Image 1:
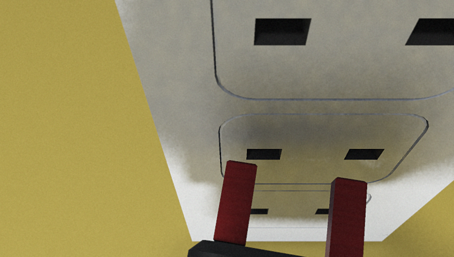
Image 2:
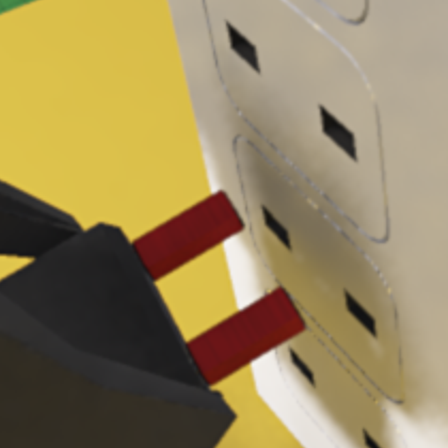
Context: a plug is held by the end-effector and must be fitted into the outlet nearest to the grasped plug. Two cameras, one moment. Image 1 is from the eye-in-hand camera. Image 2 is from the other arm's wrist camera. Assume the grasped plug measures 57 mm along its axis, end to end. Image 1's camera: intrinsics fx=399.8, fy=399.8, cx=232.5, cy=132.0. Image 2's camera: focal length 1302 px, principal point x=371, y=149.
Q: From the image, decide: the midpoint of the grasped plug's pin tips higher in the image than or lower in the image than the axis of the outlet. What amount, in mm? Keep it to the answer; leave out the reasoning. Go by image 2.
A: 6 mm higher
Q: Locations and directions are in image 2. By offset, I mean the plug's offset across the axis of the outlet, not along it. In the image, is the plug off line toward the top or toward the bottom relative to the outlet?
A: Toward the top
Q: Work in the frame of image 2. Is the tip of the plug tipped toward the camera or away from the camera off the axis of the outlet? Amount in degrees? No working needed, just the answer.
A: 15° toward
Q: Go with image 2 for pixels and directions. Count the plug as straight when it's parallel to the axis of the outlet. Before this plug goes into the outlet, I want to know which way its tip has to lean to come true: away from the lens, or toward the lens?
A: Away from the lens
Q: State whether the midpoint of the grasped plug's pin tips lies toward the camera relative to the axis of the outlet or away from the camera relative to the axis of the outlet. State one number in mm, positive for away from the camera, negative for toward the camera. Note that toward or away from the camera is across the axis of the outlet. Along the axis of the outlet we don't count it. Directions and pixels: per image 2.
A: 0
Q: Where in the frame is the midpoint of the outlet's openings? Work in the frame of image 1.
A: x=313, y=154
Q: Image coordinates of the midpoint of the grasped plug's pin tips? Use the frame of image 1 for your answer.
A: x=295, y=172
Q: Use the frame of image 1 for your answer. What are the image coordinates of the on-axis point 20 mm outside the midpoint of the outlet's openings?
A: x=324, y=245
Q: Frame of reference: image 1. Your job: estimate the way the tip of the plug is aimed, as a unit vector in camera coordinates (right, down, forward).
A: [0.16, -0.93, 0.32]
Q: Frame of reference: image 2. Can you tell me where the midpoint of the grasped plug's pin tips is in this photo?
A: x=264, y=255
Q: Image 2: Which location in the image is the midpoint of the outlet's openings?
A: x=316, y=269
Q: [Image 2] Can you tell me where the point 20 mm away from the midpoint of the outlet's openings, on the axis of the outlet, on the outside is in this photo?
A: x=205, y=338
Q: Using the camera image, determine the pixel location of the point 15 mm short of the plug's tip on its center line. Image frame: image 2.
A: x=177, y=307
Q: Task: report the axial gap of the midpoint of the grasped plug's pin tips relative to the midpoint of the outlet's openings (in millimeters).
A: 6
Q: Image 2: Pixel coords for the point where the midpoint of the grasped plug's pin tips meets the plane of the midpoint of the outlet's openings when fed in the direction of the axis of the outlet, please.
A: x=295, y=236
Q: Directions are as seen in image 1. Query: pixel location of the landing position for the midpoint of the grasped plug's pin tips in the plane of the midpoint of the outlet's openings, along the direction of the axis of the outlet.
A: x=293, y=147
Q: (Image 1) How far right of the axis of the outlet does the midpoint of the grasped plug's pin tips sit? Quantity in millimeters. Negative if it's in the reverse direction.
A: -4
